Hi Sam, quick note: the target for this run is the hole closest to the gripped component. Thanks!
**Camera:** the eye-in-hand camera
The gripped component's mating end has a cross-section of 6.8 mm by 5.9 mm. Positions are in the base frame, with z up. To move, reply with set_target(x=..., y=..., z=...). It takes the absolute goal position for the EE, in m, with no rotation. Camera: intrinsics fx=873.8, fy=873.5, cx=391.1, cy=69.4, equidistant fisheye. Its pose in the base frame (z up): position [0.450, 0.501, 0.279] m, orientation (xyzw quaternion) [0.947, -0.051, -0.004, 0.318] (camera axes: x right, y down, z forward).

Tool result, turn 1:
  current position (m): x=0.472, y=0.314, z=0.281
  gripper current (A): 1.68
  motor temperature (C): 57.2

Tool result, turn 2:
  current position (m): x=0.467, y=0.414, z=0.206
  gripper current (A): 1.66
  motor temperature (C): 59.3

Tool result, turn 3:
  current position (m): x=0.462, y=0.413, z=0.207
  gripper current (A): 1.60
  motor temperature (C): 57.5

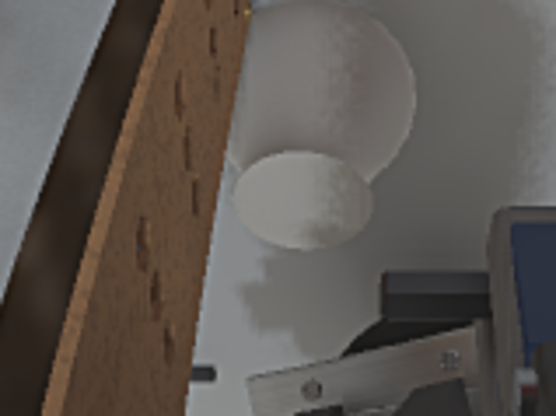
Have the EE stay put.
set_target(x=0.462, y=0.413, z=0.207)
